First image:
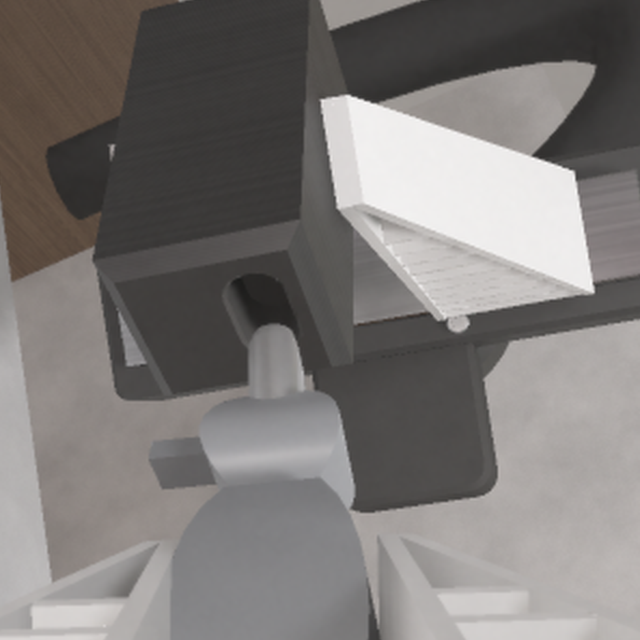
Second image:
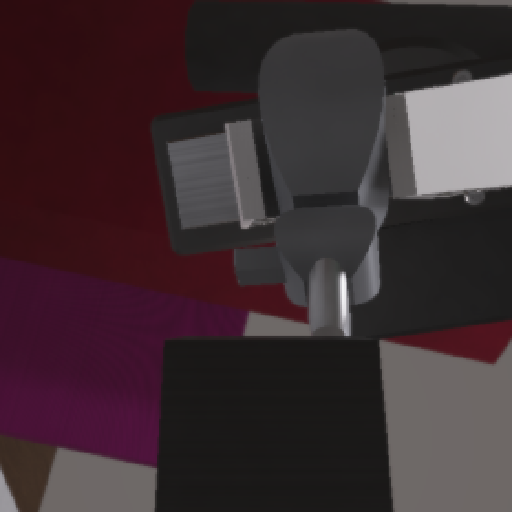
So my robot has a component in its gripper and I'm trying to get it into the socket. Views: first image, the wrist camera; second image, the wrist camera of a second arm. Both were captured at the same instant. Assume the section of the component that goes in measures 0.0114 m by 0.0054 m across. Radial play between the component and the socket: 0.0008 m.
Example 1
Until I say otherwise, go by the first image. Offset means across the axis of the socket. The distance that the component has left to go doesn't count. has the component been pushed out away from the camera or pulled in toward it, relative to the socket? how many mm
pulled in toward the camera, 6 mm
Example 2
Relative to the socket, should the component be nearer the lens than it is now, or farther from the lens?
Farther
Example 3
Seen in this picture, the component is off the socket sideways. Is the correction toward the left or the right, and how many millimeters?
Toward the left, 2 mm
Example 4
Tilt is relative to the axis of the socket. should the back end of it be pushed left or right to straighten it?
left
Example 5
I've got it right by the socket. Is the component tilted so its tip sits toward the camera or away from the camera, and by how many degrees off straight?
Tip toward the camera, 7°
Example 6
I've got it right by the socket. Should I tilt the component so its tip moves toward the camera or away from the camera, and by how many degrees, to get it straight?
Tip away from the camera, 7°
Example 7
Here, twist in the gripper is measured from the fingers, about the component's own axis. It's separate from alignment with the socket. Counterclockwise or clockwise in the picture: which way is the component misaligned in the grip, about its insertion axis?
counterclockwise
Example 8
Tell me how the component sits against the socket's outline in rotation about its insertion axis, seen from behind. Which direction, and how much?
Clockwise, 8 degrees
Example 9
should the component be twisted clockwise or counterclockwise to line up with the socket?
counterclockwise
